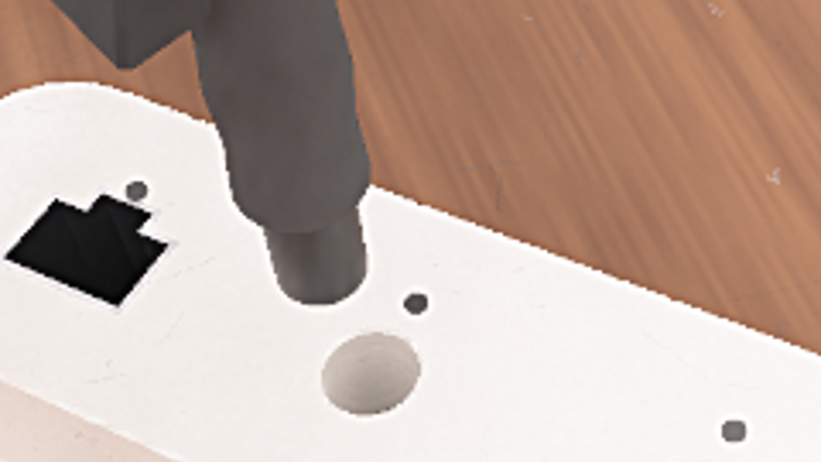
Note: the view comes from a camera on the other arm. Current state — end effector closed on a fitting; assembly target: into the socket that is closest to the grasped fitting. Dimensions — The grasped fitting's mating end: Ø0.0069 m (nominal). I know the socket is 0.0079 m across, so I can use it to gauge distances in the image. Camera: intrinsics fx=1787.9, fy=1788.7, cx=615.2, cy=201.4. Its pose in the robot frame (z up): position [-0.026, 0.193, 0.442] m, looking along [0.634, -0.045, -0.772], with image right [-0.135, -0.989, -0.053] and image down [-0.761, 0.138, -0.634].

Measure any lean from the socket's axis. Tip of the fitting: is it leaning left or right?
Left.
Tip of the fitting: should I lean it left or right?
Right.
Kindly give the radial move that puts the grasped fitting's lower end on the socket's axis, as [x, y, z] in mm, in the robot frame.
[-1.4, -1.6, 0.0]
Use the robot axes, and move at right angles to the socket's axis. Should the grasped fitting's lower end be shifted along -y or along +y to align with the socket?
-y
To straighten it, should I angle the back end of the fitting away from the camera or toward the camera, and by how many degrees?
Away from the camera, 4 degrees
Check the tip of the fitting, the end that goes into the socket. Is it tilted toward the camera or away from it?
Away from it
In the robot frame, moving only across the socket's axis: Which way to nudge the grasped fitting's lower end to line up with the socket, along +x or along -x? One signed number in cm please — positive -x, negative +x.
0.1
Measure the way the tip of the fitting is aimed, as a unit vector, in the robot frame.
[0.06, 0.05, -1.00]
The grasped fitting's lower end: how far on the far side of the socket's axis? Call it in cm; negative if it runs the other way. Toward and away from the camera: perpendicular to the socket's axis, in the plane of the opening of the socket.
0.2
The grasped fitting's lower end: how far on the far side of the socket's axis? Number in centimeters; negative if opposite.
0.2
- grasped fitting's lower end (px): (322, 269)
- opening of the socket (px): (370, 371)
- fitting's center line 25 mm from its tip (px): (270, 46)
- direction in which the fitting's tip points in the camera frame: [0.00, 0.59, 0.81]
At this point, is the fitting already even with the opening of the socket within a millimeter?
no
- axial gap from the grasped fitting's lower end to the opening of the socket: 1.2 cm
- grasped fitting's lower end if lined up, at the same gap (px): (344, 281)
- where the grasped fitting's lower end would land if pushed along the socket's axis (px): (349, 359)
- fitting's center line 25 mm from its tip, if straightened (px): (251, 30)
